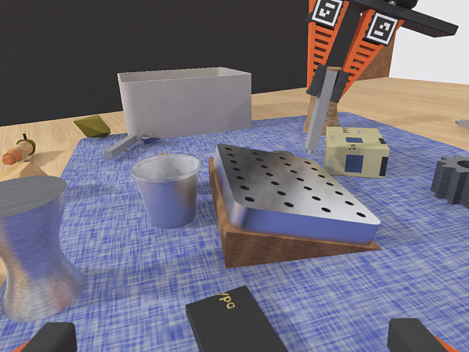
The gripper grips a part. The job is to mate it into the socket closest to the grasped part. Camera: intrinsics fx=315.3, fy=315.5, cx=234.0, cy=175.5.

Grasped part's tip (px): (308, 154)
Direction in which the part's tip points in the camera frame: [-0.15, 0.91, 0.38]
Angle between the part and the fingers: 8 degrees
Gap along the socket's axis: 6.5 mm
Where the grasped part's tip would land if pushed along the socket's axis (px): (306, 162)

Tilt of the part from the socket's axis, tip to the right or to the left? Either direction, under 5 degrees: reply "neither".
neither

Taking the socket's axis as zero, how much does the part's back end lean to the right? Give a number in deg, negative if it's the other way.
-4

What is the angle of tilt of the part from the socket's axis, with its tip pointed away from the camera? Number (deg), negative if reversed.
+2
